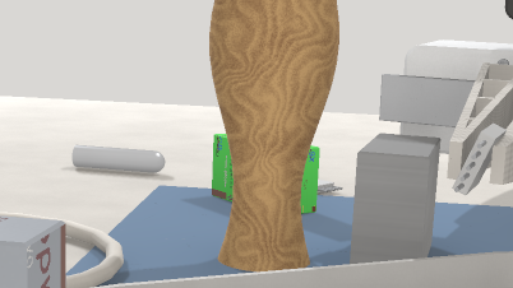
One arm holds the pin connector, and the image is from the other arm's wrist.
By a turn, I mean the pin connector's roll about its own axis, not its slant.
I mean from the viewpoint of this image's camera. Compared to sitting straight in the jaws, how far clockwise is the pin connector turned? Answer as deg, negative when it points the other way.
22
